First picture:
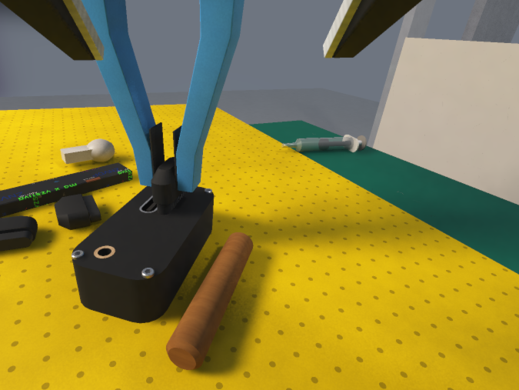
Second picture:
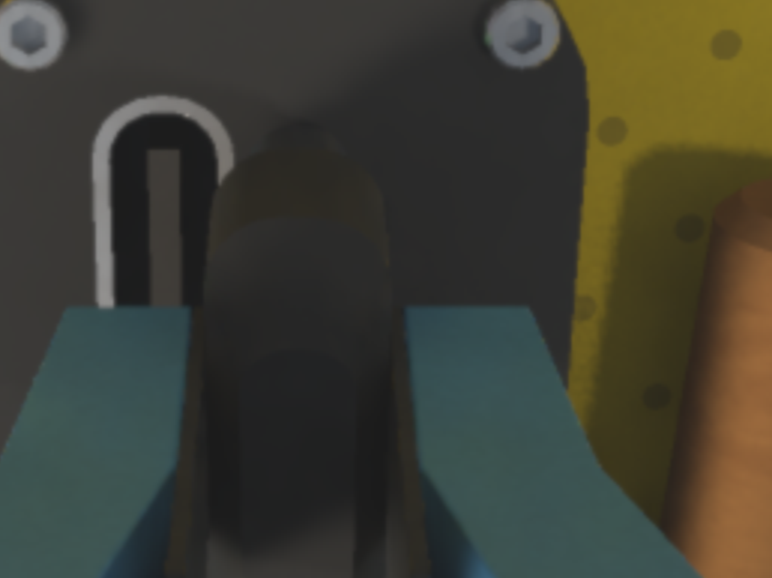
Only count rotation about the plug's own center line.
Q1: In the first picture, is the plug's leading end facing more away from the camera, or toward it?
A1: away
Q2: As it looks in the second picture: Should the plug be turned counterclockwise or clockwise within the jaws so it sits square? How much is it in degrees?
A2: 0°
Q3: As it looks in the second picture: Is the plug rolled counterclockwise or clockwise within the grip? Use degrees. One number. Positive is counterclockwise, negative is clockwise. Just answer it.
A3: 0
